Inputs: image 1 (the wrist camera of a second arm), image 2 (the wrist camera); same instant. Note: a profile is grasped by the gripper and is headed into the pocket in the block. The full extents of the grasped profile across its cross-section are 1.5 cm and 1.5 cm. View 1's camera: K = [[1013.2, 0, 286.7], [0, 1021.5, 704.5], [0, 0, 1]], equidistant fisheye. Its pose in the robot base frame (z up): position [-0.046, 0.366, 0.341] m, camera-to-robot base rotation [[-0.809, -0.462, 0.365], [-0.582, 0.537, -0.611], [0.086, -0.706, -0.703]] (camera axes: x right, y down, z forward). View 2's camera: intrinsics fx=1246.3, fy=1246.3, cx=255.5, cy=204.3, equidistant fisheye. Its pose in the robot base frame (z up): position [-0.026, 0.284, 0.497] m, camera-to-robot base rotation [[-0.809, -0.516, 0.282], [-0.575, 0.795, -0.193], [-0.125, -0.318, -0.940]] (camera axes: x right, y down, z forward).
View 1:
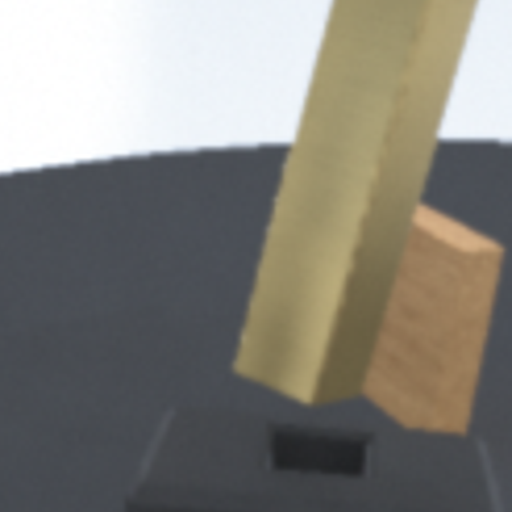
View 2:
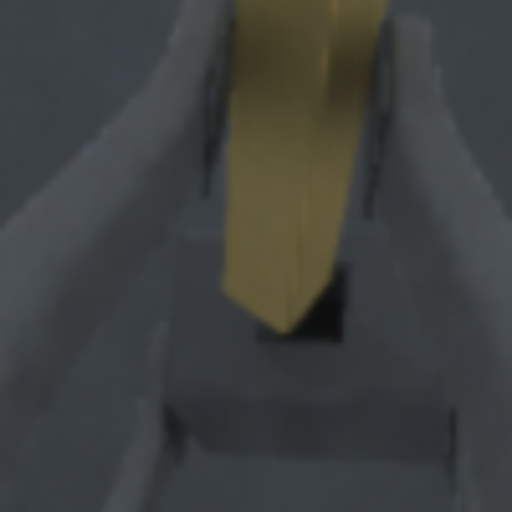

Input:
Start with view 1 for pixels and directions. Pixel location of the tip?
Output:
(298, 382)
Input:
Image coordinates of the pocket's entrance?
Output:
(319, 448)
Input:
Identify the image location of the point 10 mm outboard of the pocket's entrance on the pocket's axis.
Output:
(325, 389)
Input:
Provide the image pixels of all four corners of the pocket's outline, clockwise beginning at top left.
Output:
(274, 425), (368, 434), (368, 474), (266, 464)
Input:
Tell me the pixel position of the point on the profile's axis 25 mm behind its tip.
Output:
(342, 225)
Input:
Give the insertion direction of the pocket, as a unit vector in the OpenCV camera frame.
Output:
[-0.07, 0.78, 0.62]
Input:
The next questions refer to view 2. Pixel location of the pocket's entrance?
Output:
(304, 301)
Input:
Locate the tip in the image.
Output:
(276, 284)
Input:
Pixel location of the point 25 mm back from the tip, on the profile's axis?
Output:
(284, 221)
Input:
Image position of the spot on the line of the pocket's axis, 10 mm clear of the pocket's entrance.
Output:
(299, 282)
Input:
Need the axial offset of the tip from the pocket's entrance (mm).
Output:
11.2
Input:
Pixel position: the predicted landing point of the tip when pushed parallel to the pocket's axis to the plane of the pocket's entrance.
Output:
(283, 305)
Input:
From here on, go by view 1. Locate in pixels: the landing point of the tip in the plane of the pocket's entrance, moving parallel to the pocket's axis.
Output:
(293, 448)
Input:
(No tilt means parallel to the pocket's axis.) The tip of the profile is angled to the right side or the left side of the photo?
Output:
It is angled to the left side.
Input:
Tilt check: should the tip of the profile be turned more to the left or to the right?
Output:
right
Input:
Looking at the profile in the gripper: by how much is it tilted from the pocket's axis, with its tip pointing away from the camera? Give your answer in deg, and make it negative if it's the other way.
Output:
-4
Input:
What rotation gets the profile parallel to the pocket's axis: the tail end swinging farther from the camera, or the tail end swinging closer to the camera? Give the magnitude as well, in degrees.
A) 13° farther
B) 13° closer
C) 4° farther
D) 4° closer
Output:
D
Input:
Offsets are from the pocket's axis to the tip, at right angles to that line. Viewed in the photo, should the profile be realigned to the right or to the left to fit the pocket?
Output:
Right
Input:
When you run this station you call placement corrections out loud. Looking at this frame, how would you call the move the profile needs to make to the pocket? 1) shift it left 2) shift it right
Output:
2
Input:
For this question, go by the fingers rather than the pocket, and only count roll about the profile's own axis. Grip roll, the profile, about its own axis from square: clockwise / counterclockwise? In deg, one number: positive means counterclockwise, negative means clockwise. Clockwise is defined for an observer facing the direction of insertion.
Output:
-29
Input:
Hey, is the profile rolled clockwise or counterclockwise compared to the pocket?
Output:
Clockwise
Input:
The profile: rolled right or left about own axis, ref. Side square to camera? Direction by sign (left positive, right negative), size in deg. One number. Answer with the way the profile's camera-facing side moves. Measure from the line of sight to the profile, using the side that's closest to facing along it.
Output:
29
